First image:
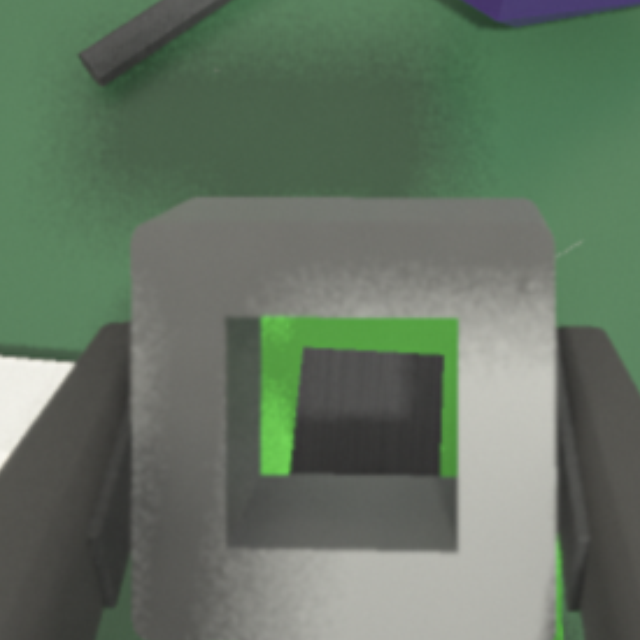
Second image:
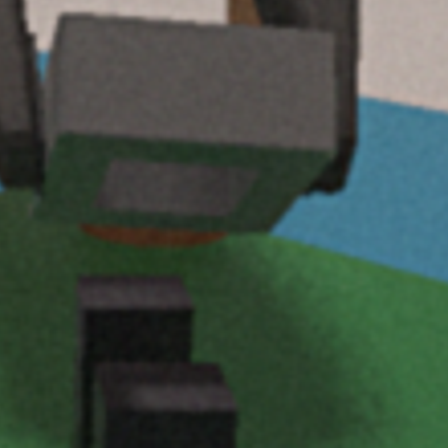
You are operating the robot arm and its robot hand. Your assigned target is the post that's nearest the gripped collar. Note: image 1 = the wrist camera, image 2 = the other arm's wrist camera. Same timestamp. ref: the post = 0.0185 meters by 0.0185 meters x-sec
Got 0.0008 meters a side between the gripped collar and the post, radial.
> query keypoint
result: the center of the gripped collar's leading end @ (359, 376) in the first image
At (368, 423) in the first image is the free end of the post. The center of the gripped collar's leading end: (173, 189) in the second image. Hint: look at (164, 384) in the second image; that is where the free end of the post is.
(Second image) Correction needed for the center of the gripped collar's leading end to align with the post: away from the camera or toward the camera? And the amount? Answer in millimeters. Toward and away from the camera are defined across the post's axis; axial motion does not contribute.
Toward, 2.4 mm
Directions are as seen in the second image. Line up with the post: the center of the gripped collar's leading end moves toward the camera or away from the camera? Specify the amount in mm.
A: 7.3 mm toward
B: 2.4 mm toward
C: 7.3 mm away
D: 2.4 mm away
B
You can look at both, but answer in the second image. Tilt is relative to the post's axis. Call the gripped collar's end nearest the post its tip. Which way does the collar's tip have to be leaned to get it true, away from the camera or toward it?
Away
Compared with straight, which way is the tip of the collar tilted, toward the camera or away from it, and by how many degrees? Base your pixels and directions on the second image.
Toward the camera, 33°
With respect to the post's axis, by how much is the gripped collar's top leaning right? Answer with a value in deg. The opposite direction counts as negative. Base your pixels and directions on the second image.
-2
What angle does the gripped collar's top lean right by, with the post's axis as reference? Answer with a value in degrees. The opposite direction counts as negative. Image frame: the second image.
-2
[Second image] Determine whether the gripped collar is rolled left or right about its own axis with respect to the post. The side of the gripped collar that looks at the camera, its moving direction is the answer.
Right
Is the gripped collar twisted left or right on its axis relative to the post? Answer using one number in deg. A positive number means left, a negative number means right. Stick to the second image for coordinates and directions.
-3
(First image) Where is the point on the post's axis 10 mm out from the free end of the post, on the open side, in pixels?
(366, 401)
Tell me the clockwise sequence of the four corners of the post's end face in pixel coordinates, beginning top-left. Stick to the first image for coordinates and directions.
(302, 346), (444, 354), (439, 506), (286, 497)
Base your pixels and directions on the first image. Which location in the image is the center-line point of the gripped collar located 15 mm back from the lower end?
(343, 427)
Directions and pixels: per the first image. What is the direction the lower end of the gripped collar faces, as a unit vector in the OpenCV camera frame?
[0.05, 0.00, 1.00]
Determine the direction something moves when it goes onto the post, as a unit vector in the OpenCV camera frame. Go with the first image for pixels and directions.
[-0.02, 0.55, 0.84]
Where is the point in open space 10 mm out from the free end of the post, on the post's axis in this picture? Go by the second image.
(167, 318)
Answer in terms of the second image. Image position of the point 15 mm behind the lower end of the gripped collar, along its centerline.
(174, 88)
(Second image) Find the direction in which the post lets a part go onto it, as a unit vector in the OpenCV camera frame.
[-0.04, 0.93, 0.35]
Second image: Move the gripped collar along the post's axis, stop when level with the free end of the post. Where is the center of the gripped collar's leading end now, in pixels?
(164, 378)
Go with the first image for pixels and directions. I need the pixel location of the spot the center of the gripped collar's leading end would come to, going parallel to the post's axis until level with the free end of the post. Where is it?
(365, 442)
